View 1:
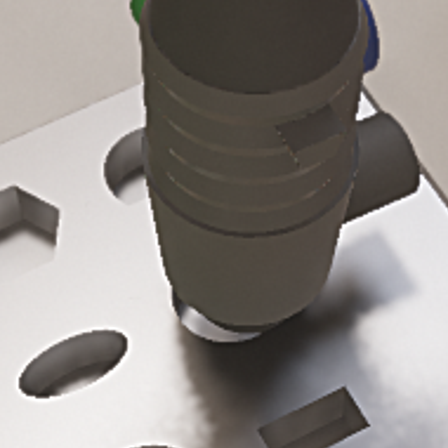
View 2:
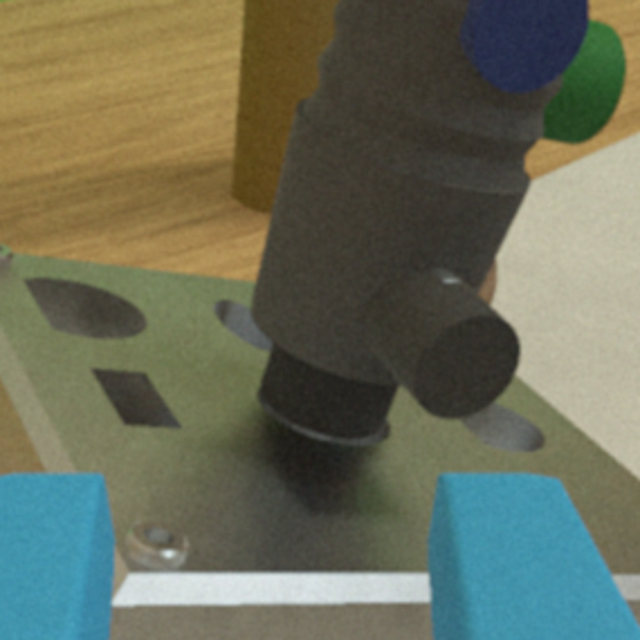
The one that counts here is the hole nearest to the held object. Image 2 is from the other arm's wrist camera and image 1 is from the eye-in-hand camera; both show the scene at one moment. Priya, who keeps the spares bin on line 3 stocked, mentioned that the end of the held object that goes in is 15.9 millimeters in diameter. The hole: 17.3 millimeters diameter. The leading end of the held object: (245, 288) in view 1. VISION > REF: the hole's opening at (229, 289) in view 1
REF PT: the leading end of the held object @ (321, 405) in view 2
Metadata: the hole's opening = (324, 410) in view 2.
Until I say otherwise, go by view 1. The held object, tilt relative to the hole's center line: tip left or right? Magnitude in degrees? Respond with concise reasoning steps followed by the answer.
Tip at (245, 288)
50 mm back along its center line: (252, 64)
If it were straight, that would be at (229, 70)
The difference has a component of 23.3 px right
At about 8.64 px/mm, that's 23.3 / 8.64 = 2.7 mm
Its rear end leans asin(2.7 / 50) = 3° that way, so its tip points left
So: left, 3 deg
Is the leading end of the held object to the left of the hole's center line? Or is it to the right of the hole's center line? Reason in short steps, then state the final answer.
Tip at (245, 288), hole at (229, 289)
Gap along the axis ≈ 1.6 mm
Pushed straight in, it lands at (246, 293)
Its miss has a component of 16.1 px right
Scale that way ≈ 6.86 px/mm
Offset = 16.1 / 6.86 = 2.3 mm
So: right
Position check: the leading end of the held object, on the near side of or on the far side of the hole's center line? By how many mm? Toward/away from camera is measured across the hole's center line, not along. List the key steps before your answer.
View 1: tip at (245, 288), hole at (229, 289)
View 2: tip at (321, 405), hole at (324, 410)
Let g be the gap along the axis, d the offset away from view 1's camera, and s the offset to the right in view 1
s ≈ 2.4 mm
In view 1 it looks 0.0 mm out along the axis: 0.5 g + 0.86 d - 0.01 s = 0.0
In view 2 it looks 0.5 mm out along the axis: 0.92 g + 0.06 d - 0.38 s = 0.5
Solving: g = 1.6 mm, d = -0.9 mm
So: near side, 0.9 mm
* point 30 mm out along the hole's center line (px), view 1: (218, 172)
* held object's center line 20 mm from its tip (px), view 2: (373, 257)
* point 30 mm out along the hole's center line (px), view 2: (398, 182)
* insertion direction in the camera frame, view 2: [-0.27, 0.89, 0.36]
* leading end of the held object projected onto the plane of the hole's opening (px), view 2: (317, 416)
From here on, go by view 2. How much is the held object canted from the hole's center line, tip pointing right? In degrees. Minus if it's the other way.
-1
